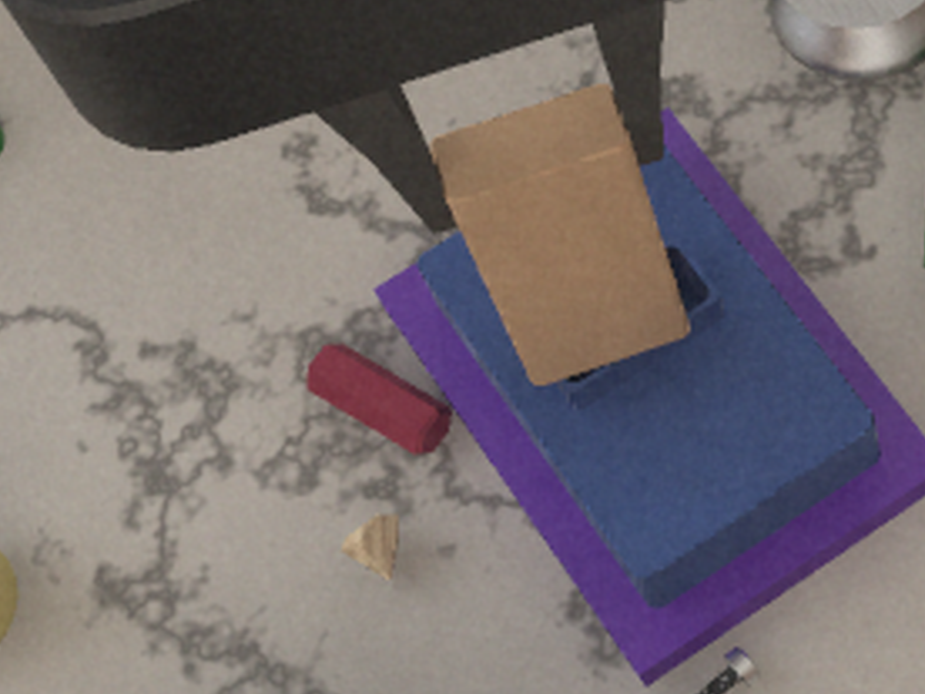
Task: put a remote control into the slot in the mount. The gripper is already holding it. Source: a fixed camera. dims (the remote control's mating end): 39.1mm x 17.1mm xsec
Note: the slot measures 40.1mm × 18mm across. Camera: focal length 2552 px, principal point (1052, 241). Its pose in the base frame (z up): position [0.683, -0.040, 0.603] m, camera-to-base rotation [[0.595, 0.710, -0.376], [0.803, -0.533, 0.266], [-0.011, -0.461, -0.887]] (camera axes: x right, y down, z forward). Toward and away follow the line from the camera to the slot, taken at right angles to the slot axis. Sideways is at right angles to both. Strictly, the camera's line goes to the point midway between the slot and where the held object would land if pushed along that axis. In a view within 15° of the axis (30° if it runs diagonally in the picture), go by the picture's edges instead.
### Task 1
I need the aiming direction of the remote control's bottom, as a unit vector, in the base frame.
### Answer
[0.00, 0.00, -1.00]

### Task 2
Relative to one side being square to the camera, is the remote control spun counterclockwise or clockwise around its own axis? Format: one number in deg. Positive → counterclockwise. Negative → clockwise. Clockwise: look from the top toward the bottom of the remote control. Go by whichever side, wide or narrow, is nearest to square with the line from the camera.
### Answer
-3

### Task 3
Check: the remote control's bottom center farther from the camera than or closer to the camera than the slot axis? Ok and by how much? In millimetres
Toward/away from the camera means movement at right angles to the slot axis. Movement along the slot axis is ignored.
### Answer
Closer, 3.0 mm

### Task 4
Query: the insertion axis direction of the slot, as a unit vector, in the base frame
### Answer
[0.00, 0.00, -1.00]

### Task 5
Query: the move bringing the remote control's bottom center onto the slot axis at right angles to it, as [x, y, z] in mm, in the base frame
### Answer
[-1.5, 6.3, 0.0]

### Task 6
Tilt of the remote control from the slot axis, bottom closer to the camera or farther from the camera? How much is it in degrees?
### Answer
0°

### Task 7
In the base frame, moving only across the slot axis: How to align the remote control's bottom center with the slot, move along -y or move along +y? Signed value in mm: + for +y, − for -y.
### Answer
6.3

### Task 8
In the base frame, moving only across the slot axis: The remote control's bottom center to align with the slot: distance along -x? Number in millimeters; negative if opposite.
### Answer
1.5

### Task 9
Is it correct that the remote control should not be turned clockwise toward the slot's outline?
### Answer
Yes
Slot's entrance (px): (622, 313)
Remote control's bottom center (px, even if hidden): (603, 332)
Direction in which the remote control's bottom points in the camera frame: [0.01, 0.46, 0.89]
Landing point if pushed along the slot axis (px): (603, 332)
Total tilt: 0°
